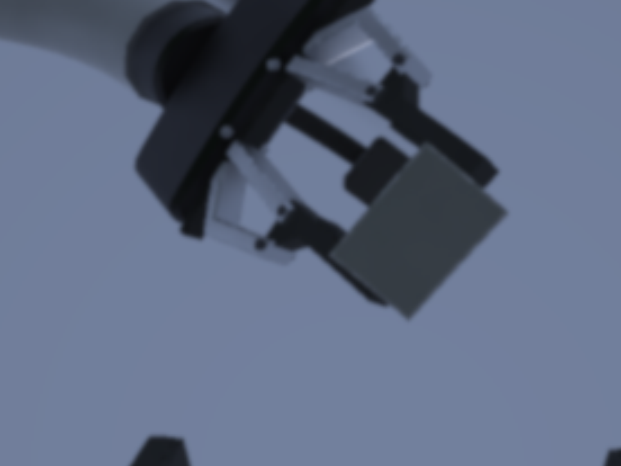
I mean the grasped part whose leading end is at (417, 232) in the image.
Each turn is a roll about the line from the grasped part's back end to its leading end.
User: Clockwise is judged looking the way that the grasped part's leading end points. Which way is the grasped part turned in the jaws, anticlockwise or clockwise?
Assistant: anticlockwise
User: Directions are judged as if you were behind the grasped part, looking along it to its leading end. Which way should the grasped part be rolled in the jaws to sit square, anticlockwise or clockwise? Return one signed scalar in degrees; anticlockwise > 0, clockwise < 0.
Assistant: -2
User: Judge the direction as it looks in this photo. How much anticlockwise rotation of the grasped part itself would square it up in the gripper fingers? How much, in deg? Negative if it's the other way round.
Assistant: +2
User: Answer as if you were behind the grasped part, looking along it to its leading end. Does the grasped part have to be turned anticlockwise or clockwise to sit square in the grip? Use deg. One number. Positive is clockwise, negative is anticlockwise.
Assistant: +2
